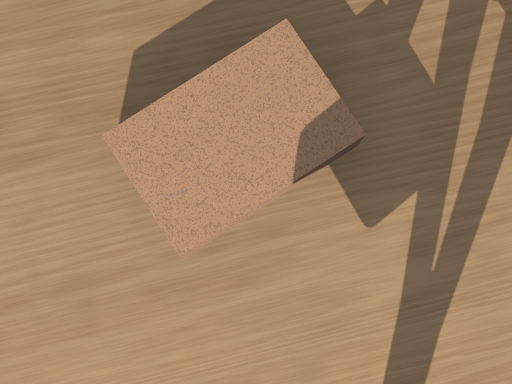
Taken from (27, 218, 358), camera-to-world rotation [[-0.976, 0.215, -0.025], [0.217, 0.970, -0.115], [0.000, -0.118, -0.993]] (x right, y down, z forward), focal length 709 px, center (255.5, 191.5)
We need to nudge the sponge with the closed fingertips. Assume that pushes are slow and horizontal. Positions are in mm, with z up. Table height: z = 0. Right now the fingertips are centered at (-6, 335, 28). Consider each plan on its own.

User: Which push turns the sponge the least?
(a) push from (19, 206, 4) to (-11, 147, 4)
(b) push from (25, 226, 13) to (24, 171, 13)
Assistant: (b)

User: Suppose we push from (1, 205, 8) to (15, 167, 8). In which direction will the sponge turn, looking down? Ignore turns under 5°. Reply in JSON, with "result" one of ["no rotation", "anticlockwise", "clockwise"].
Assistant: {"result": "no rotation"}

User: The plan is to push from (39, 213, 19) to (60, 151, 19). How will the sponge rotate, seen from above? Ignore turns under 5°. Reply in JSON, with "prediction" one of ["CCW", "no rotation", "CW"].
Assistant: {"prediction": "CW"}

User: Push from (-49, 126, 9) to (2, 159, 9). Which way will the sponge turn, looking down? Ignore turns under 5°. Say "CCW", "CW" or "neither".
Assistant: CW

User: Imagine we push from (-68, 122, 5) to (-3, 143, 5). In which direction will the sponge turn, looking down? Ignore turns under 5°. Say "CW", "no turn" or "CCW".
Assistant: no turn

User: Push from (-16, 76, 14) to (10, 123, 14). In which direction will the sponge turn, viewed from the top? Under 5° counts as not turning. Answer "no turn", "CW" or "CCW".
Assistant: CW

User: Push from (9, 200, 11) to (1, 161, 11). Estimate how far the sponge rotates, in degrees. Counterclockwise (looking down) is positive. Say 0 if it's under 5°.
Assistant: 22

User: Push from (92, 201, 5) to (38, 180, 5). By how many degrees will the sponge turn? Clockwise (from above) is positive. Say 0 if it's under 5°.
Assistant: -7

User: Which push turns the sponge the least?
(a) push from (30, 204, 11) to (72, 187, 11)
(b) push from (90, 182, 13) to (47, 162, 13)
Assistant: (b)

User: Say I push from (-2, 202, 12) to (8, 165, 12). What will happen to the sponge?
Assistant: It slides, and turns counterclockwise by about 10° (seen from above).

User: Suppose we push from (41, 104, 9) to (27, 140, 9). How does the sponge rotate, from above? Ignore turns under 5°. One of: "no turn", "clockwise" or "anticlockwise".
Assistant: no turn

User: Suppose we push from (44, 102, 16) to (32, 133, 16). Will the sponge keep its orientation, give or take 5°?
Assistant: Yes.

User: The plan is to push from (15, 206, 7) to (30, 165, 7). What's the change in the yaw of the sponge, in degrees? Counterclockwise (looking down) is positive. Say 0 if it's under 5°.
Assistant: -15
